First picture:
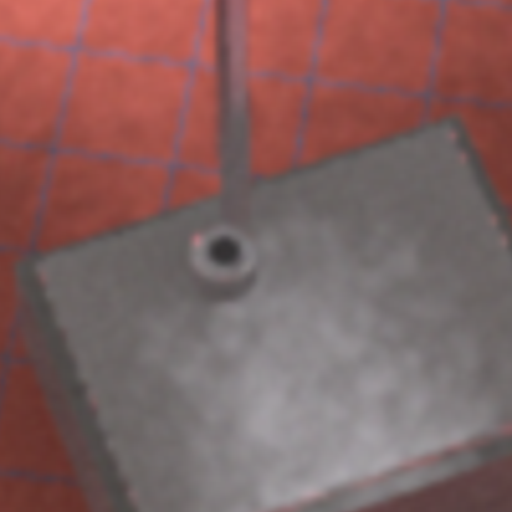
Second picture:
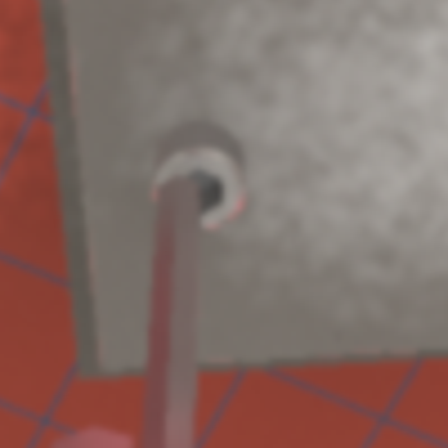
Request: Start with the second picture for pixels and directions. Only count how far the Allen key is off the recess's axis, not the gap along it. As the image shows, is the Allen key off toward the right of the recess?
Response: No
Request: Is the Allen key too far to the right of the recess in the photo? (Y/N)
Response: N
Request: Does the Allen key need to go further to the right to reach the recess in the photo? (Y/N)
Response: Y
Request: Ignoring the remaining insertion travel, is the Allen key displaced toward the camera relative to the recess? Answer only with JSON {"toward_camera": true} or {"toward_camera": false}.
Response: {"toward_camera": true}
